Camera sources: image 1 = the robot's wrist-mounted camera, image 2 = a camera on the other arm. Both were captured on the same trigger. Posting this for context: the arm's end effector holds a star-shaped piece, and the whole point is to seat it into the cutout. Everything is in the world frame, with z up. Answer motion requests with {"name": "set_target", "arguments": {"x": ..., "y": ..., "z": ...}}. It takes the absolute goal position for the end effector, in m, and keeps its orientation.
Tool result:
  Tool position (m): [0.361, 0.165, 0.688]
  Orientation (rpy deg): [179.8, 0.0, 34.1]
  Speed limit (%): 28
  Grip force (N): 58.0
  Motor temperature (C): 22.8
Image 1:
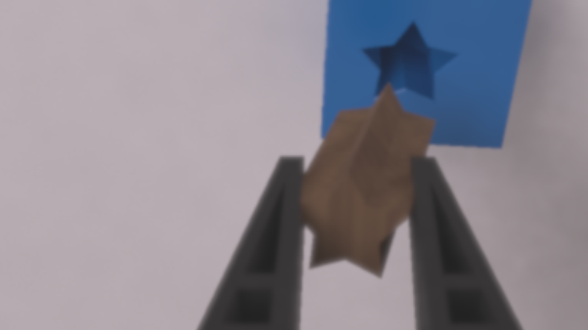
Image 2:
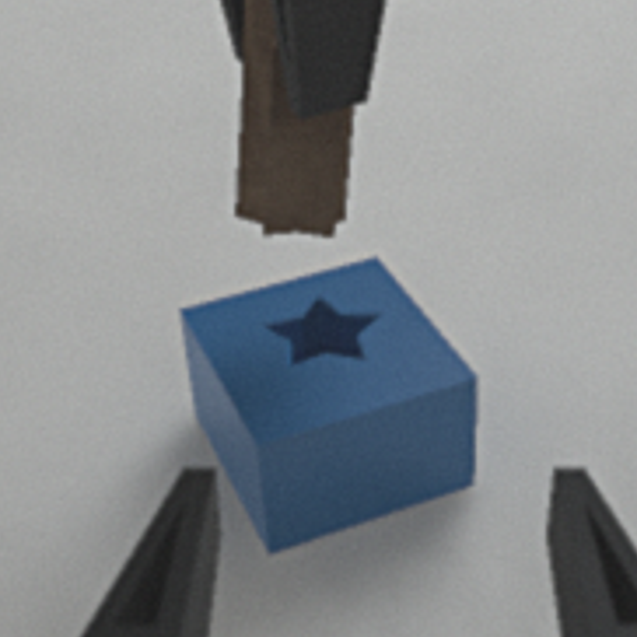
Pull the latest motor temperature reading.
22.8 C

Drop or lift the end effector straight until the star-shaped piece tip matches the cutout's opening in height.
{"name": "set_target", "arguments": {"x": 0.361, "y": 0.165, "z": 0.673}}
